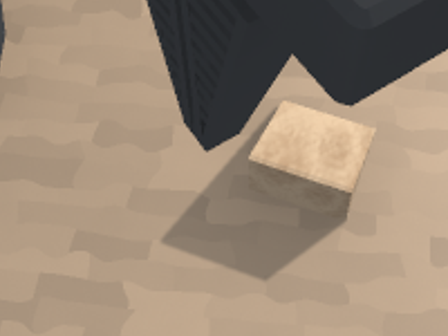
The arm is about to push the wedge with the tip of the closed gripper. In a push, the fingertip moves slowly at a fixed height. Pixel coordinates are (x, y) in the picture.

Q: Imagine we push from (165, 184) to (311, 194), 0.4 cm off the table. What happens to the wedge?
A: It slides, and turns counterclockwise by about 35° (seen from above).
